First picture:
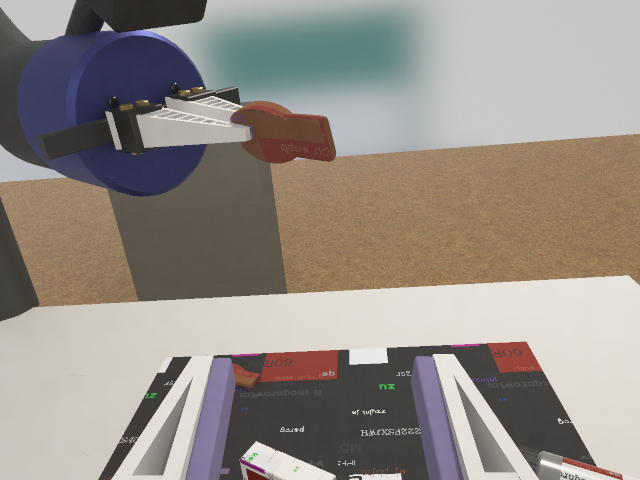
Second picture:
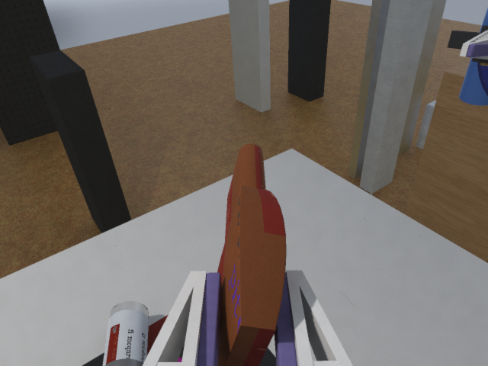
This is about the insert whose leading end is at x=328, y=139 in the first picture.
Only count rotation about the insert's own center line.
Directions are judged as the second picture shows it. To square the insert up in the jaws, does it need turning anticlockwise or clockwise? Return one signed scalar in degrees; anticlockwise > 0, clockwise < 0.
14
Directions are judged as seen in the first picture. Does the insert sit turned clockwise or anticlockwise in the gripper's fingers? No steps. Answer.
anticlockwise
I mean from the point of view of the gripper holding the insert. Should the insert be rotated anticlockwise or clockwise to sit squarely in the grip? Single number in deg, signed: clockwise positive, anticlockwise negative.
-14
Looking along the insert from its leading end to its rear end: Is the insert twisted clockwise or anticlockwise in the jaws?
anticlockwise
